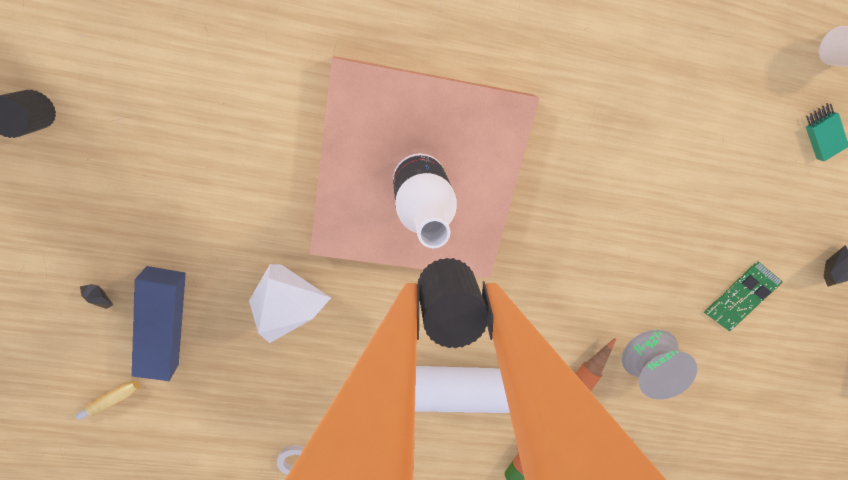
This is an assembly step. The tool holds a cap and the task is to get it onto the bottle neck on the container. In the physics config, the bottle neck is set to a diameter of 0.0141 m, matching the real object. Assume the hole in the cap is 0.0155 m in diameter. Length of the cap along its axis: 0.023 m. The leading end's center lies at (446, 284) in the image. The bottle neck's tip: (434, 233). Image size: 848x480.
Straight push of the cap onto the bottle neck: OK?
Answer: Yes. It's lined up and straight, so guide it straight on.

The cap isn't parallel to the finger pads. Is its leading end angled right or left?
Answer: left

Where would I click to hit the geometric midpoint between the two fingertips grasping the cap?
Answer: (450, 291)

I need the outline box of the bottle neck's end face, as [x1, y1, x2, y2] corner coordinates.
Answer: [417, 218, 450, 248]

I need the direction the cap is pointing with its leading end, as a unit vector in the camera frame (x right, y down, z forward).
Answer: [-0.09, -0.41, 0.91]

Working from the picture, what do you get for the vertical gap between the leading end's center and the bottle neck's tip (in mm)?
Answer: 44.0

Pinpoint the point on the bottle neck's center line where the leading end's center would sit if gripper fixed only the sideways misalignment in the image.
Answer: (447, 283)

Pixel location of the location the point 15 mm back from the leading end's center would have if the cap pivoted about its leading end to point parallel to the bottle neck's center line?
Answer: (452, 306)

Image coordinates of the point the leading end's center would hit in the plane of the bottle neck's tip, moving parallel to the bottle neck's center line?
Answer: (433, 234)
